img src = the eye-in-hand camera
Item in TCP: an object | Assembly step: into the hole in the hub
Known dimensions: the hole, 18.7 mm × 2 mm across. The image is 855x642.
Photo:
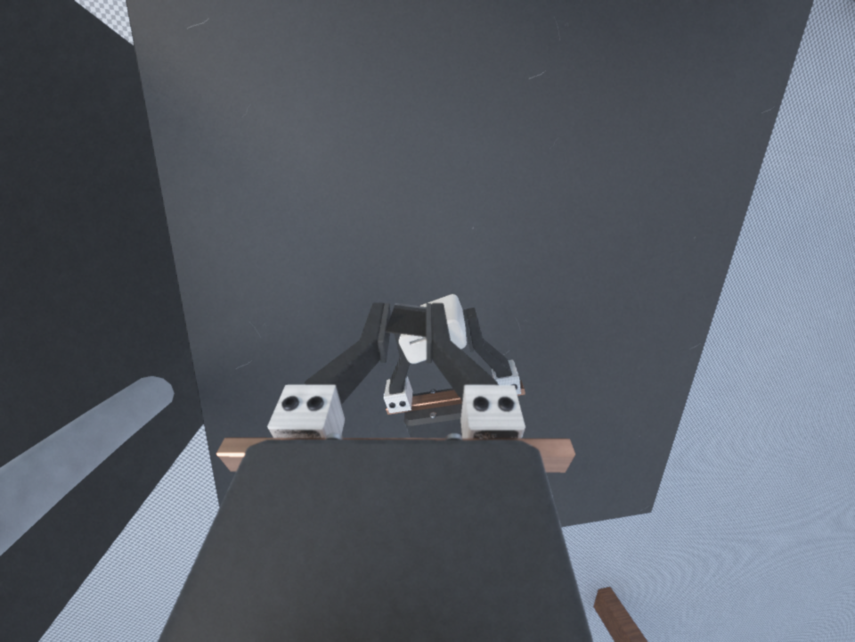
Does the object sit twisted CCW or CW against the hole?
It sits twisted 30° CW.

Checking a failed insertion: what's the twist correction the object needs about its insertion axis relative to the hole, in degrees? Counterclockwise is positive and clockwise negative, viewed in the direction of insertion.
30°

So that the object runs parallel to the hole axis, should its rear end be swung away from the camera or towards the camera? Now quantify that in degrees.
6 degrees away

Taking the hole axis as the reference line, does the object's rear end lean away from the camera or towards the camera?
towards

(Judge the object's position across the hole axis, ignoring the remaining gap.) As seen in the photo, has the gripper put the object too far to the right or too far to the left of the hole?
It has put it too far to the left.

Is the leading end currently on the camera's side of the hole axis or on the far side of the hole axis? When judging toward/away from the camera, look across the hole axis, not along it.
camera's side

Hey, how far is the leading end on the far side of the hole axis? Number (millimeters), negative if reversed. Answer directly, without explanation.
-18.8

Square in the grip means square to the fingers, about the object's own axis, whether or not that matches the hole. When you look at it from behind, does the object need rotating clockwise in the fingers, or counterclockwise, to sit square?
counterclockwise

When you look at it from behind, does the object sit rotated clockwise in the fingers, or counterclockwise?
clockwise

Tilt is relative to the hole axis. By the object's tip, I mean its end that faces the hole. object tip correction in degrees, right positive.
2
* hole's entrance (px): (424, 338)
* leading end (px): (411, 305)
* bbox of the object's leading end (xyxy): [395, 302, 426, 308]
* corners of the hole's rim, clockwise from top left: (409, 342), (438, 332), (439, 335), (410, 345)
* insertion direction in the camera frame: [0.07, -0.41, 0.91]
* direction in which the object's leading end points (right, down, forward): [0.00, -0.32, 0.95]
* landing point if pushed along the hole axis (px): (411, 305)
